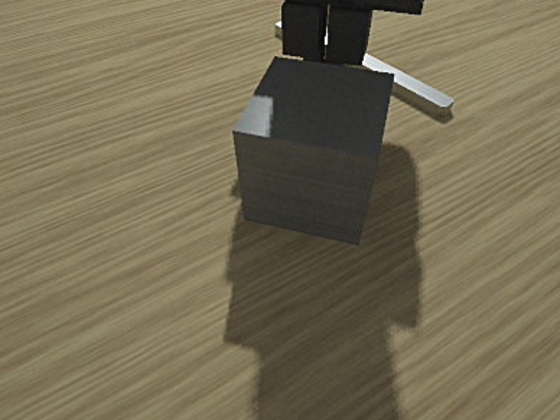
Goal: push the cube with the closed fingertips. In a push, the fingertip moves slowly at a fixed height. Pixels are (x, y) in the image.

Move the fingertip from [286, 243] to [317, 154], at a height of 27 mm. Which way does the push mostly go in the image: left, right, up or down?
up

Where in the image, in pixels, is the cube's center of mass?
[316, 149]

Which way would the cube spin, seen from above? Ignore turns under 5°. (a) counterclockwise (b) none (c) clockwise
b
